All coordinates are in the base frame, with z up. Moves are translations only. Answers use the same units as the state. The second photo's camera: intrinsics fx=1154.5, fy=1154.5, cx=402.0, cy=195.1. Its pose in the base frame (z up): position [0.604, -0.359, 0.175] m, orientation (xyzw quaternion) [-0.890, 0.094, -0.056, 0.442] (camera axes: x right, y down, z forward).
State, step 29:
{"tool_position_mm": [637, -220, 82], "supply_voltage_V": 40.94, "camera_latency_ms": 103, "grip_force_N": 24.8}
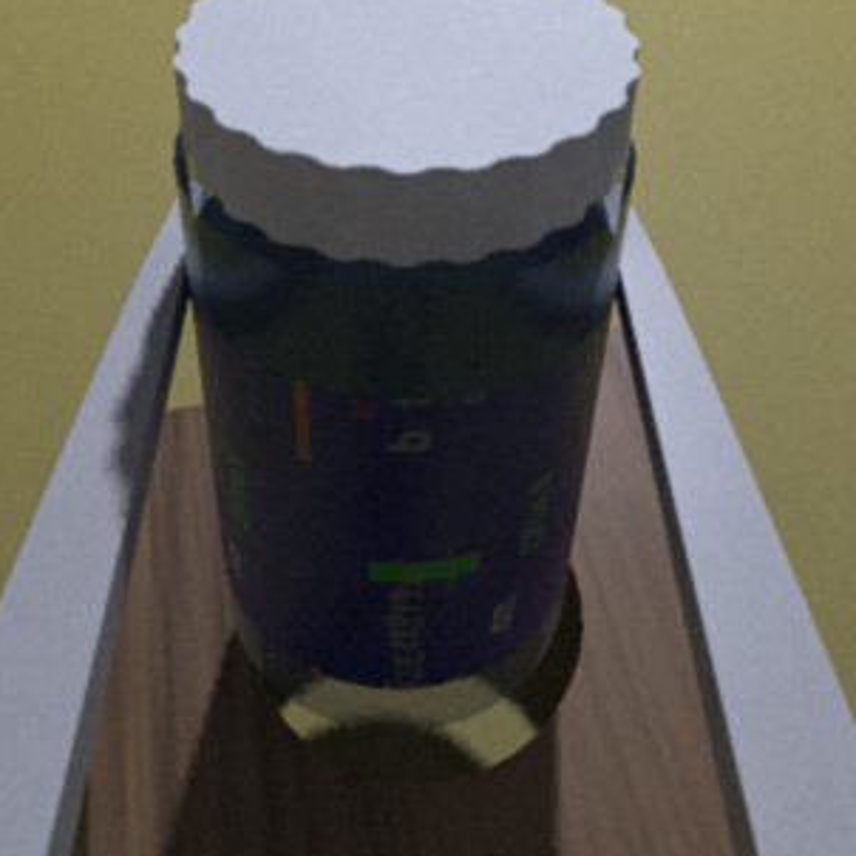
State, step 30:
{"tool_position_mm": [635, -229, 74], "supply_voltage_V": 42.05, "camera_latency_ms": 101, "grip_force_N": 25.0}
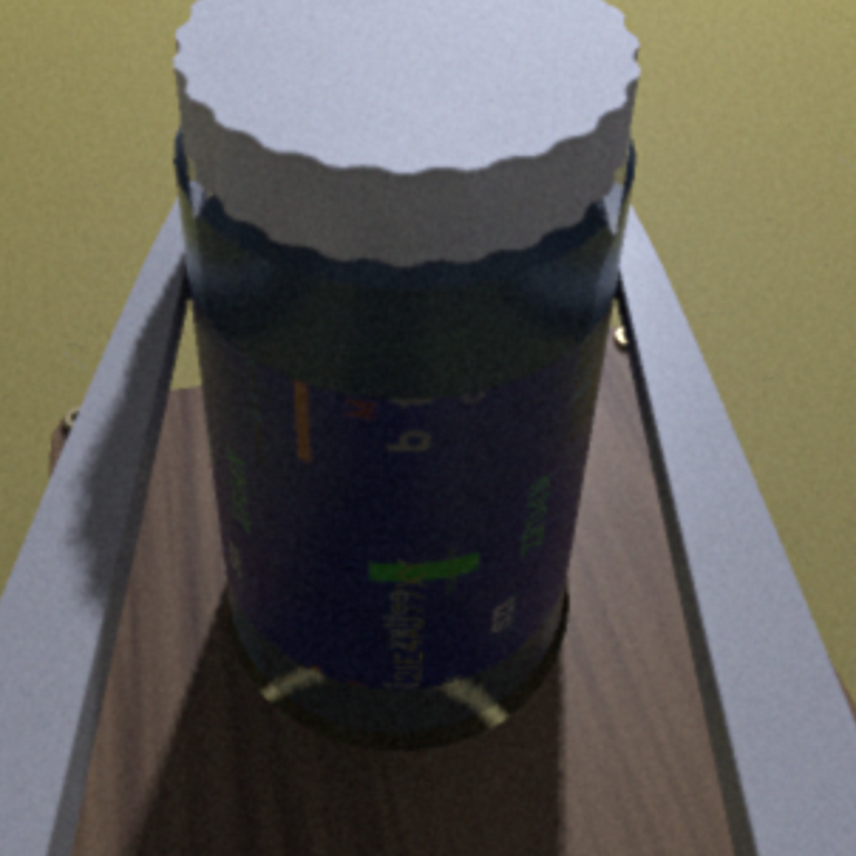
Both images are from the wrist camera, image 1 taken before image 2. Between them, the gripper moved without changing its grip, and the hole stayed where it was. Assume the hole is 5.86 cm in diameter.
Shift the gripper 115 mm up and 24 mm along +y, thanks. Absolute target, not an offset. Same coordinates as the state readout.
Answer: [635, -205, 189]

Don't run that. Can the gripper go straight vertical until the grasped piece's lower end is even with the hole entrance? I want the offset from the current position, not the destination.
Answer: [0, 0, 0]

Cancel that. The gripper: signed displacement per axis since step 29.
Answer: [-2, -9, -8]

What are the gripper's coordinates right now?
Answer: [635, -229, 74]
